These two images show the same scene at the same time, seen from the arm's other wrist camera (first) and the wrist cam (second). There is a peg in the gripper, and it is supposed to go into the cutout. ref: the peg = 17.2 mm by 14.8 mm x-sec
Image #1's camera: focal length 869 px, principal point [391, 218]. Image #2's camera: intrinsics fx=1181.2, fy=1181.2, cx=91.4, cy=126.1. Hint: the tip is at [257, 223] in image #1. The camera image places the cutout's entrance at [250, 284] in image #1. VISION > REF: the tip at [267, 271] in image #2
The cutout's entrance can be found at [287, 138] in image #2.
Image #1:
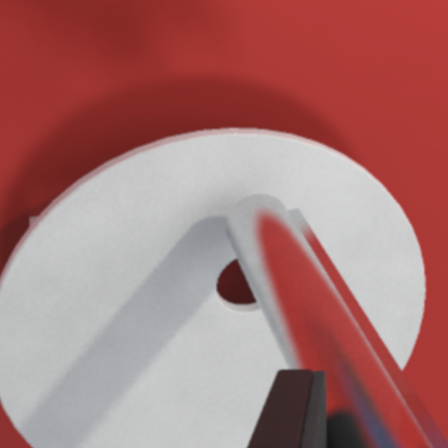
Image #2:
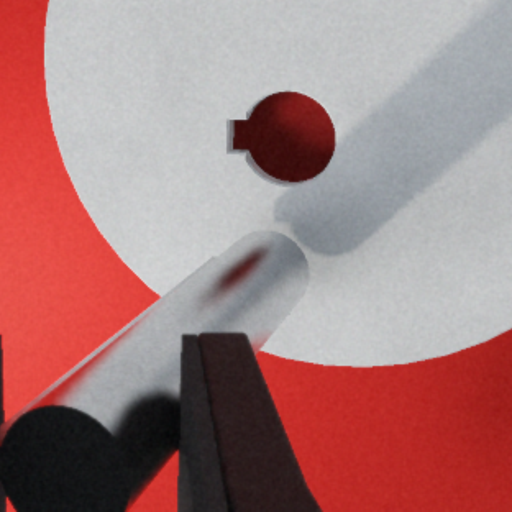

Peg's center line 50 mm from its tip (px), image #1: [325, 349]
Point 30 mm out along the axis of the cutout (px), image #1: [281, 354]
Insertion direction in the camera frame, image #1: [-0.36, -0.45, 0.82]
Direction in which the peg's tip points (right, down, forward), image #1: [-0.37, -0.45, 0.81]
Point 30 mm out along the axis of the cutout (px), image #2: [248, 163]
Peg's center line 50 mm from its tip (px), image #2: [180, 357]
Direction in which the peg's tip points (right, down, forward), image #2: [0.37, -0.12, 0.92]
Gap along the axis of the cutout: 9.6 mm
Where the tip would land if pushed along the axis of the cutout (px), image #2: [278, 259]
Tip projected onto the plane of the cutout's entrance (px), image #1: [248, 204]
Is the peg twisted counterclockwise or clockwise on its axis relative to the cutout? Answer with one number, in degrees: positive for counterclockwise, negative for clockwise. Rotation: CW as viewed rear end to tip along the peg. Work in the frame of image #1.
-0.1
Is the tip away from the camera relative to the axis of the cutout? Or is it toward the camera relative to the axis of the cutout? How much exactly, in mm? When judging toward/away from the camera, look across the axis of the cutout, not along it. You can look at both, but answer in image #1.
Toward, 20.9 mm
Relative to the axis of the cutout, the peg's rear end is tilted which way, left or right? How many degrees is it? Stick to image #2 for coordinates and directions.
Left, 0.8°
